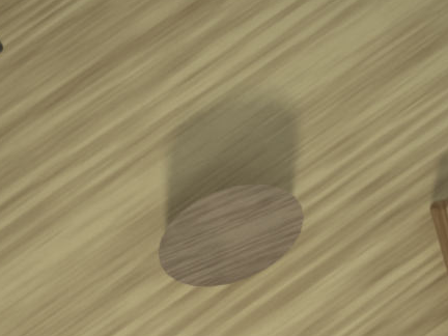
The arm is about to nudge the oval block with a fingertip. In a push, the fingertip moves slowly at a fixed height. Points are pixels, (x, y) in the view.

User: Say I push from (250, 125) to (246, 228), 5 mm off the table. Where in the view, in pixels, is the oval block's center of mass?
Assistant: (229, 232)

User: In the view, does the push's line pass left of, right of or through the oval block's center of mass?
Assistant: Right of it

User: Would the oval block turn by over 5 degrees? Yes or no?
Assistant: Yes
